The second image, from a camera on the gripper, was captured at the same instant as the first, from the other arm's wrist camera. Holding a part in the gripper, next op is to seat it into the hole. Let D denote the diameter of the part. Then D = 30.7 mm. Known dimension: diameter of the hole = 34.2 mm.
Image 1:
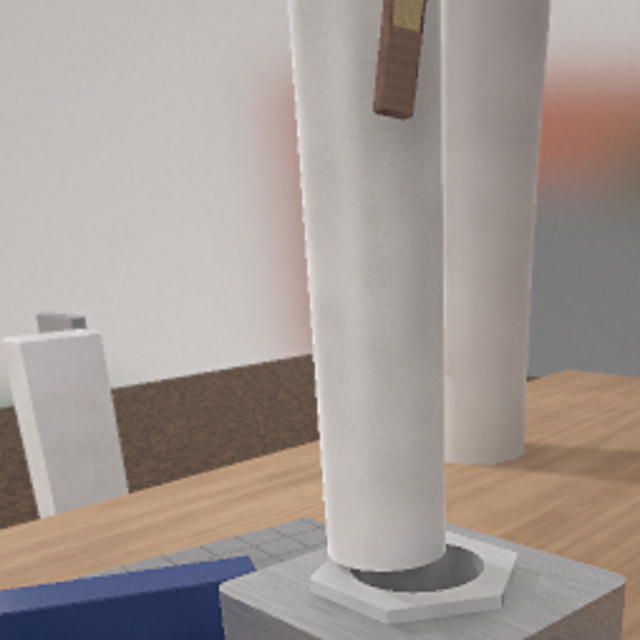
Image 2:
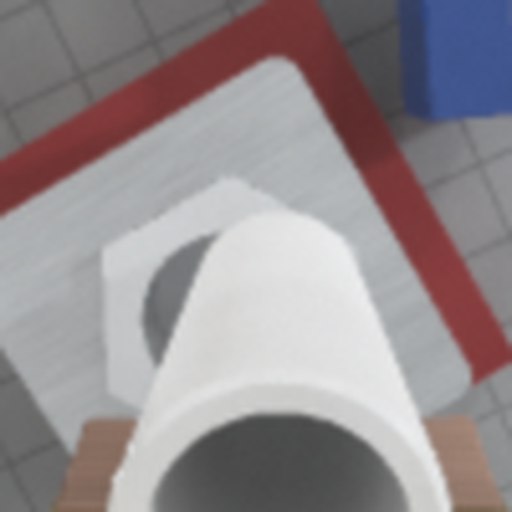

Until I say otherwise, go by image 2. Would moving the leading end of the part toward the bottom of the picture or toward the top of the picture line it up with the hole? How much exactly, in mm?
down, 5.6 mm

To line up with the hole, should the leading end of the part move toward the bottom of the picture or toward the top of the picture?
down
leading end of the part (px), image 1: [387, 548]
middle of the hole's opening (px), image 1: [417, 565]
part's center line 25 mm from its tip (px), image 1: [383, 454]
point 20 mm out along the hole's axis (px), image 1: [415, 489]
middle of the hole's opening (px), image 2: [231, 320]
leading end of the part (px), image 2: [278, 292]
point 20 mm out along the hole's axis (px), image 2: [226, 342]
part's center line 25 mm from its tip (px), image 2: [278, 318]
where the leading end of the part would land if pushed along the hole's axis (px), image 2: [278, 291]
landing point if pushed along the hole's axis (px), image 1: [387, 555]
